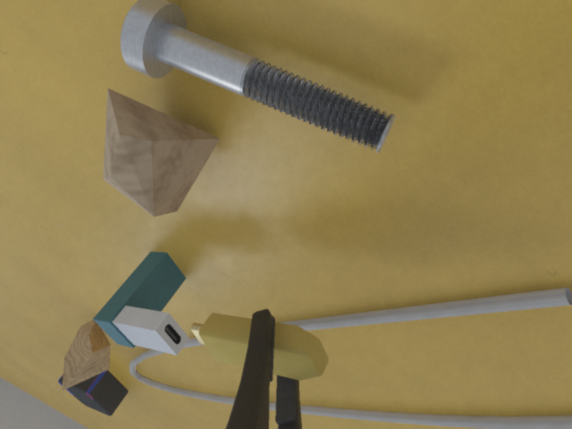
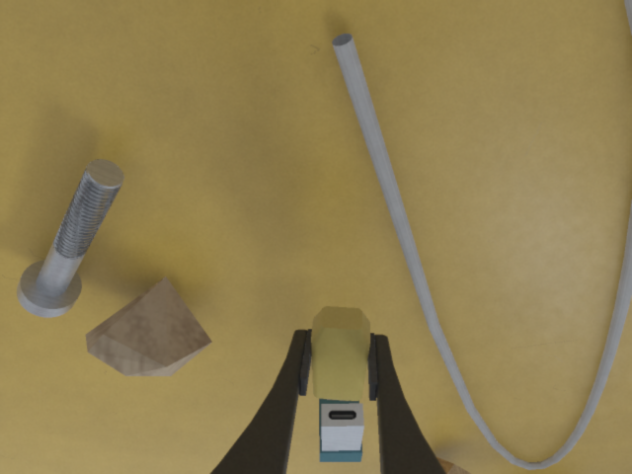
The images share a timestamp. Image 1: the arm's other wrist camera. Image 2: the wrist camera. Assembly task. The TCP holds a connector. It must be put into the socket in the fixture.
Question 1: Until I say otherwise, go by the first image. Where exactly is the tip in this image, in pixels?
[197, 333]

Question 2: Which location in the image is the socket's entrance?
[173, 334]

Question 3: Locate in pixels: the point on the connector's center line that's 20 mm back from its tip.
[247, 343]

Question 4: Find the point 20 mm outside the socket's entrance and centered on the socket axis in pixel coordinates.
[218, 343]

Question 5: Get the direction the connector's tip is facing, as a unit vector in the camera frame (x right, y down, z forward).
[-0.81, 0.01, 0.58]

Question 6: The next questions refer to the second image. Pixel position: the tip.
[337, 396]

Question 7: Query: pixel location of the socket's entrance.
[342, 414]

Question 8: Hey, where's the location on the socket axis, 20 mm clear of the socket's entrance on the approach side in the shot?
[344, 387]

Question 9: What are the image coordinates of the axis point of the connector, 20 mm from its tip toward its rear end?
[339, 364]

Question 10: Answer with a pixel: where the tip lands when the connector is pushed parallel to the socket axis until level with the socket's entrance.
[336, 411]

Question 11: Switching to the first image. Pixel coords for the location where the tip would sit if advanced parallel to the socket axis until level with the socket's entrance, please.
[172, 328]

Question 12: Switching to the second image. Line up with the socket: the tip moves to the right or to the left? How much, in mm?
2 mm right

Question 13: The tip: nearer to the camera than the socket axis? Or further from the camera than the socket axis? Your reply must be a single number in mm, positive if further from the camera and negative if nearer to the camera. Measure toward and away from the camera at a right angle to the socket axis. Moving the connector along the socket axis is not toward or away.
1

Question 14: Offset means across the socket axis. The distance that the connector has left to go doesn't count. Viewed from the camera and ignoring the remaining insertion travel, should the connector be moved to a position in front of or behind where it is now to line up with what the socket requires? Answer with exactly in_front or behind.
in_front
